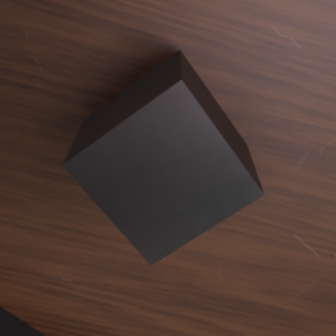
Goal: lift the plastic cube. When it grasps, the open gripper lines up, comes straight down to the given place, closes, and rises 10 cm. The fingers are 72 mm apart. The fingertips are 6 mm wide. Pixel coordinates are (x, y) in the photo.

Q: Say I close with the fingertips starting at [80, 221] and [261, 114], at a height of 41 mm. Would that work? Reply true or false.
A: true
